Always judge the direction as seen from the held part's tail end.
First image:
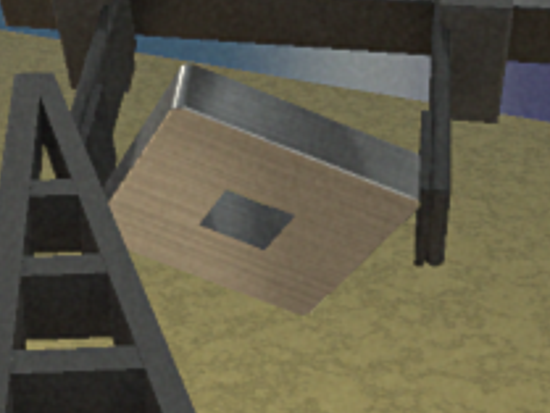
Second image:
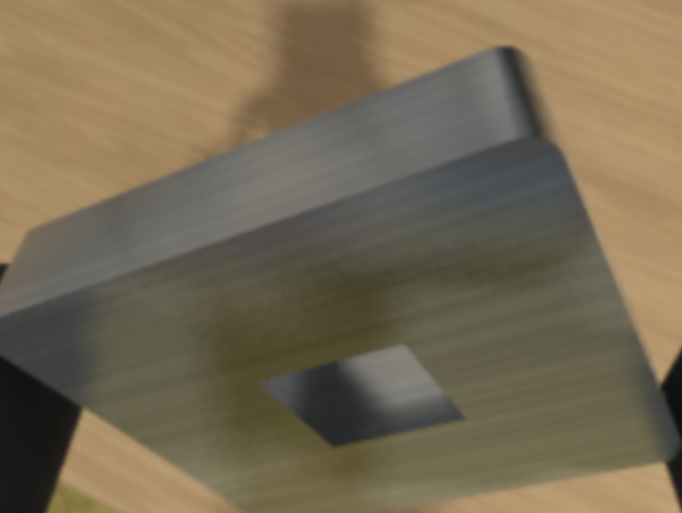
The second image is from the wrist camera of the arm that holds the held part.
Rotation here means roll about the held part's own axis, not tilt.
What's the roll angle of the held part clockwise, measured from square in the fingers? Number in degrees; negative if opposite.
-27
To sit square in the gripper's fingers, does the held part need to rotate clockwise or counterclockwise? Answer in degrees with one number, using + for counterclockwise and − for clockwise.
-27
